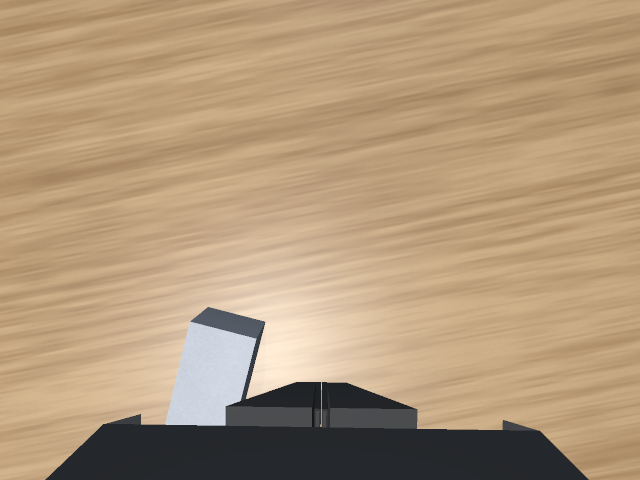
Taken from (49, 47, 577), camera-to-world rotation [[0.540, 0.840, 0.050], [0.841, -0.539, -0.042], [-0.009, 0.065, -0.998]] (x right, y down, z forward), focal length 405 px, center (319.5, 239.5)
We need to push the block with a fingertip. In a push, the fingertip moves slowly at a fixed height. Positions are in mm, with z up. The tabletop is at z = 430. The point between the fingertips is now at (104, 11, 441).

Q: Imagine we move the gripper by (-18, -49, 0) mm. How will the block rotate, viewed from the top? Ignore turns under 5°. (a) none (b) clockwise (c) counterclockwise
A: b

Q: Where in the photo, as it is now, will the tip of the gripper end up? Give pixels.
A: (175, 435)

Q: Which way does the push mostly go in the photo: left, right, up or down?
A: left

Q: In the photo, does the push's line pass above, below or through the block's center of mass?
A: Below it
